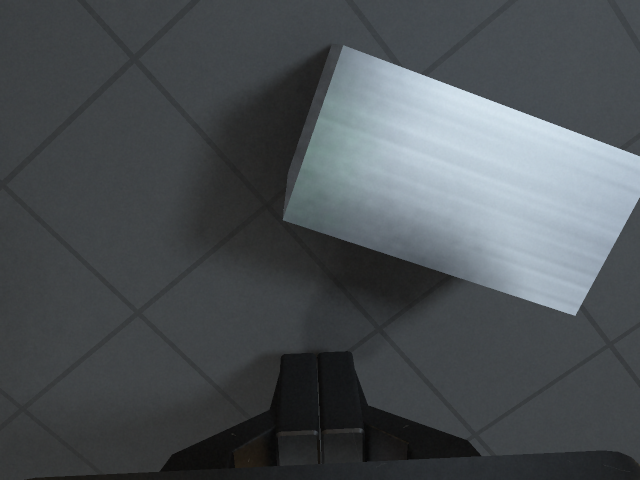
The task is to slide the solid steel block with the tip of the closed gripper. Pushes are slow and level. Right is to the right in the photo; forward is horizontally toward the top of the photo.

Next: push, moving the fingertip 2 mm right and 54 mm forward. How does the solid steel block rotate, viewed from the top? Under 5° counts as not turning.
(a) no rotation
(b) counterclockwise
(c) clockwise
c

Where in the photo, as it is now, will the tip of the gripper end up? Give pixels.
[326, 130]
